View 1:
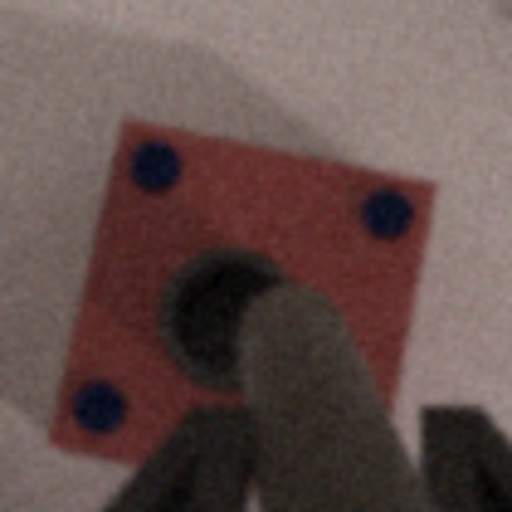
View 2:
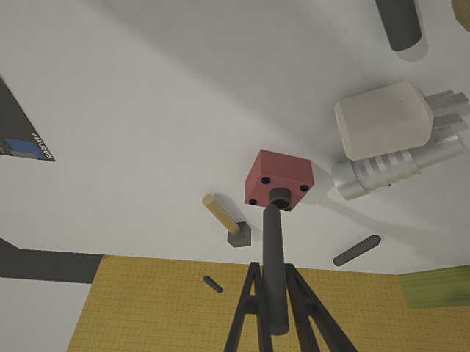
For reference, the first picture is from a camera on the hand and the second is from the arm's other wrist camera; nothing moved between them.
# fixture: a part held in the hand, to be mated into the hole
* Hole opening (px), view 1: (229,316)
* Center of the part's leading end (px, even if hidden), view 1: (288,326)
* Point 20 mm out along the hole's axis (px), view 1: (222,289)
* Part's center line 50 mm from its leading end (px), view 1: (325,451)
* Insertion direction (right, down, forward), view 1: [-0.03, 0.17, 0.98]
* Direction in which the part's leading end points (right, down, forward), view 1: [-0.09, -0.16, 0.98]
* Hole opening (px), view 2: (280,204)
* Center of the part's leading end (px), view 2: (271,206)
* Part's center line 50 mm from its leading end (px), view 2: (273,265)
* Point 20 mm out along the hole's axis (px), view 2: (281,229)
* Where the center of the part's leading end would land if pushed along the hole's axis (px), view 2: (271,202)
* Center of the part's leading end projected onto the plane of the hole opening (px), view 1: (288,330)
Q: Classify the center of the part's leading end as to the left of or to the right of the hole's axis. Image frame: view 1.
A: Right
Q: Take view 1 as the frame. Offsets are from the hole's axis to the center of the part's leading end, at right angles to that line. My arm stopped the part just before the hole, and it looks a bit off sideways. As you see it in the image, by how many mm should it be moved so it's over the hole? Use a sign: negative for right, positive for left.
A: +6.8 mm
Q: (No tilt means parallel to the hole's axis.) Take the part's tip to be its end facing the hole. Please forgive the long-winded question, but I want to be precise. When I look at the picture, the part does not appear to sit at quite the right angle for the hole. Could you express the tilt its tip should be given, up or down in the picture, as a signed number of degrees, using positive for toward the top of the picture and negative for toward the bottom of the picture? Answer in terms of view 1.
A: -19°
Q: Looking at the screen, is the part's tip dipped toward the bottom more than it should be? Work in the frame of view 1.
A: No
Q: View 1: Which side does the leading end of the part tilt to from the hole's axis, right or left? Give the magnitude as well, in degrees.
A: Left, 3°
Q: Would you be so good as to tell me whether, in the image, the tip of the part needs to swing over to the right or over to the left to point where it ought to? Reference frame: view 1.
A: It needs to swing 3° over to the right.
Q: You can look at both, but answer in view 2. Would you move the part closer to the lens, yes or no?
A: No
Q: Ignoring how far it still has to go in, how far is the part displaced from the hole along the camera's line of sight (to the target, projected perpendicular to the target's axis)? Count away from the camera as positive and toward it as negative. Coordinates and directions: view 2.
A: -2.9 mm
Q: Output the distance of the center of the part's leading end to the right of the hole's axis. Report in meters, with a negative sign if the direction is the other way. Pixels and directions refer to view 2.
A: -0.0064
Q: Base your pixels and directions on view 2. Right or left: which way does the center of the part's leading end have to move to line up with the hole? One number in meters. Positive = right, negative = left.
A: 0.0064
